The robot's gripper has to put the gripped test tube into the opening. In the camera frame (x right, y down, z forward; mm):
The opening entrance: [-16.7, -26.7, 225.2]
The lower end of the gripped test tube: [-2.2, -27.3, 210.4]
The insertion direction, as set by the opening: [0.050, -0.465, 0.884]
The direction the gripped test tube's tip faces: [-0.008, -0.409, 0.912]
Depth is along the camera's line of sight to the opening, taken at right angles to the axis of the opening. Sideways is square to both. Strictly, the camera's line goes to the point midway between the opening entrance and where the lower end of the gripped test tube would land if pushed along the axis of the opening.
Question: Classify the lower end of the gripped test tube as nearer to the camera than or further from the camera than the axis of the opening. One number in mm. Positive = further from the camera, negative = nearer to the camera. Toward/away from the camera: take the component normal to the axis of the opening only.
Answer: -11
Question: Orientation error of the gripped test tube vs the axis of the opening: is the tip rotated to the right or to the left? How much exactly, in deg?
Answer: left, 2.4°
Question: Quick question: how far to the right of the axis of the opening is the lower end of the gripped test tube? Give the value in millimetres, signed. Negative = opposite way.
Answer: 13
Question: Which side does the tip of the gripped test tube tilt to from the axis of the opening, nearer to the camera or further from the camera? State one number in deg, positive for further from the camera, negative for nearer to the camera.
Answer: 4.3
